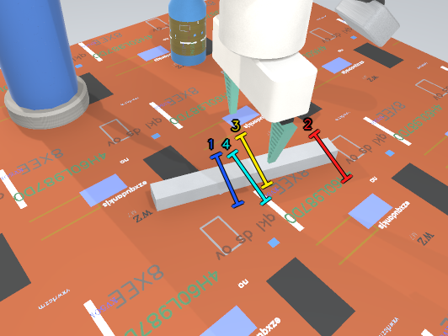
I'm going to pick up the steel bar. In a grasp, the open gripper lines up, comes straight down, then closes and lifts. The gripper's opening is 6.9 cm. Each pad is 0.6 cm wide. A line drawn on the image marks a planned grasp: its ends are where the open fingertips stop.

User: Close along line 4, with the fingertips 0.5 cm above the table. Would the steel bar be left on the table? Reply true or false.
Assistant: false
